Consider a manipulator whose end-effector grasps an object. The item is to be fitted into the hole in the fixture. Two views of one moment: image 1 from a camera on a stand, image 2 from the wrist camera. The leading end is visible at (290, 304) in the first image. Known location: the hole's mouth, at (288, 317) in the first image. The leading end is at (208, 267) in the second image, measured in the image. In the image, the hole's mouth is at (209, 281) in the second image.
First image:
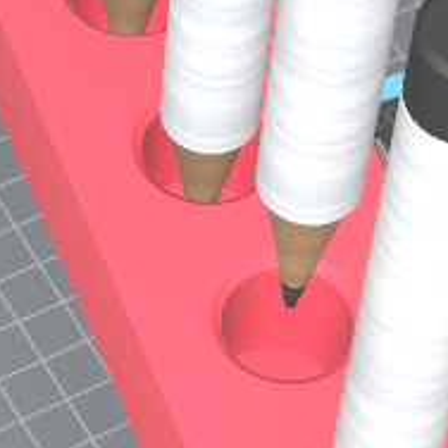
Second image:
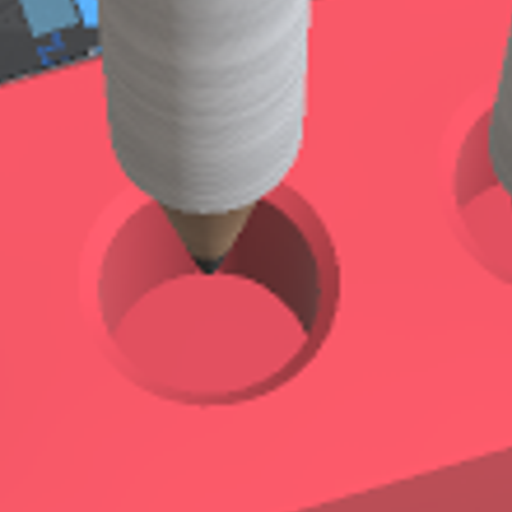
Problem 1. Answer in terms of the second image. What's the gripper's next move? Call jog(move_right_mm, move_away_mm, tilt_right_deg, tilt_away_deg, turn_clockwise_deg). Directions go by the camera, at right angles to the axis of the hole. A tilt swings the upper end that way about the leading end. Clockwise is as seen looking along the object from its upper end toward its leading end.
jog(0.0, 0.0, 0, 0, 0)
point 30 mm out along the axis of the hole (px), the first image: (306, 201)
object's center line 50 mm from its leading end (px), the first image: (322, 98)
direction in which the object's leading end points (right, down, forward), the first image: [0.00, 0.48, 0.88]
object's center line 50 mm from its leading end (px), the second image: (203, 19)
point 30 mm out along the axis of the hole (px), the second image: (208, 148)
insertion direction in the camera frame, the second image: [0.01, 0.41, 0.91]
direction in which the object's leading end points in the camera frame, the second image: [0.02, 0.41, 0.91]
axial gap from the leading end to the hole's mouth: 3 mm
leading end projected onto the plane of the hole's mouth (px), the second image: (209, 281)
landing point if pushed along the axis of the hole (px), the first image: (288, 317)
